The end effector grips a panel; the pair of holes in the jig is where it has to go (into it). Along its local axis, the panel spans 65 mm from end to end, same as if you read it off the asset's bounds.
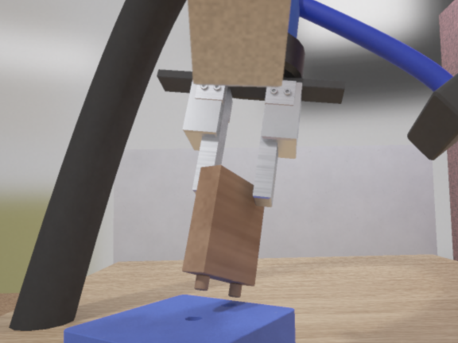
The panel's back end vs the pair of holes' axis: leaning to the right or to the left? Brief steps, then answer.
Tip at (218, 293)
50 mm back along its center line: (231, 204)
If it were straight, that would be at (217, 200)
The difference has a component of 15.1 px to the right
At about 1.78 px/mm, that's 15.1 / 1.78 = 8.5 mm
Its back end leans asin(8.5 / 50) = 10° that way, so its tip points to the left
=> Right

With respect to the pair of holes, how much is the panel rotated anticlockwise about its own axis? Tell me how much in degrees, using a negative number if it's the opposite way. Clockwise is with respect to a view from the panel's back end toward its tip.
-1

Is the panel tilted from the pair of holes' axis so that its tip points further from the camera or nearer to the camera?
Nearer

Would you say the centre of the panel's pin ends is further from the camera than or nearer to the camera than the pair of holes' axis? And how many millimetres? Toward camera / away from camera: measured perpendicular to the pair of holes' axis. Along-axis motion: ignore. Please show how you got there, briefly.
Tip at (218, 293), pair of holes at (212, 311)
Gap along the axis ≈ 7.7 mm
Pushed straight in, it lands at (218, 308)
Its miss has a component of 2.5 px further from the camera
Scale that way ≈ 0.47 px/mm
Offset = 2.5 / 0.47 = 5.3 mm
=> Further, 5.3 mm

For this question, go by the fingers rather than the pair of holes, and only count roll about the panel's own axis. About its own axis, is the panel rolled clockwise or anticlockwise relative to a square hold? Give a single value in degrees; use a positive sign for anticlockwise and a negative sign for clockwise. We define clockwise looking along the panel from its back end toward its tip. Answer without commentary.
-27

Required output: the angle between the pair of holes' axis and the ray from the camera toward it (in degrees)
76 degrees

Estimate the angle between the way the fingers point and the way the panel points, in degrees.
0 degrees

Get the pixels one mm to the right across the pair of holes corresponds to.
1.9

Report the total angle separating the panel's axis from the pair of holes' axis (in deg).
17 degrees

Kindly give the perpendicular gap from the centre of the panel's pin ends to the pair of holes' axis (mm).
6.2 mm
